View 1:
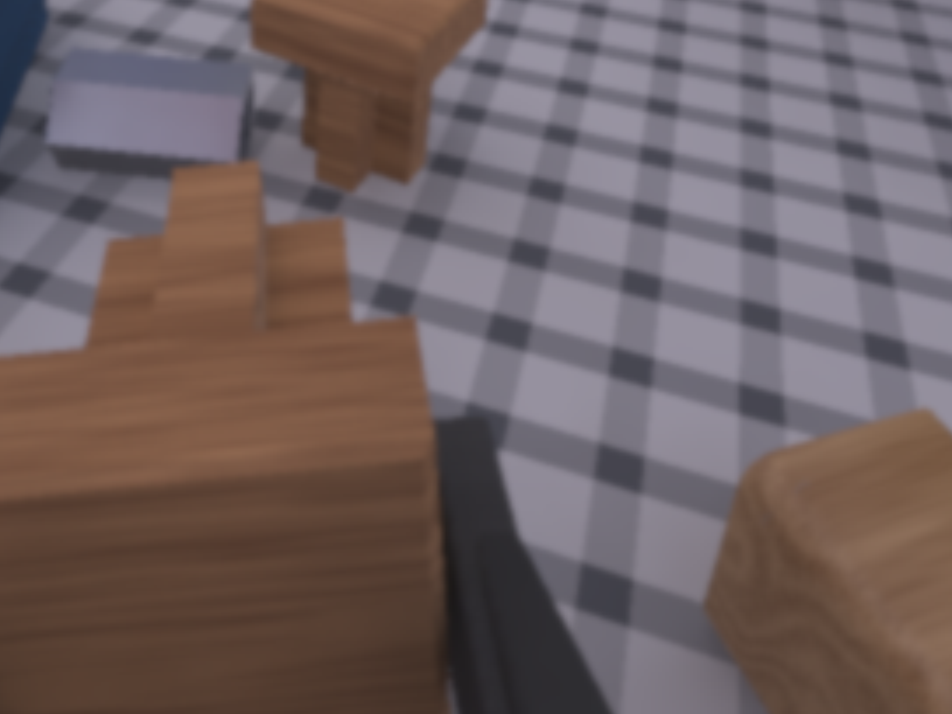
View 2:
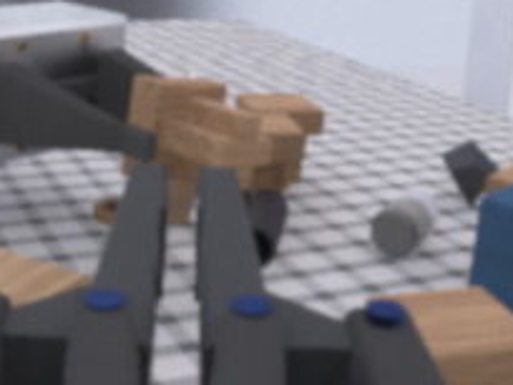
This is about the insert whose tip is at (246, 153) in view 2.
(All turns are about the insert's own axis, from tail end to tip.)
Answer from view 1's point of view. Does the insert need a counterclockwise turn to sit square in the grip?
No
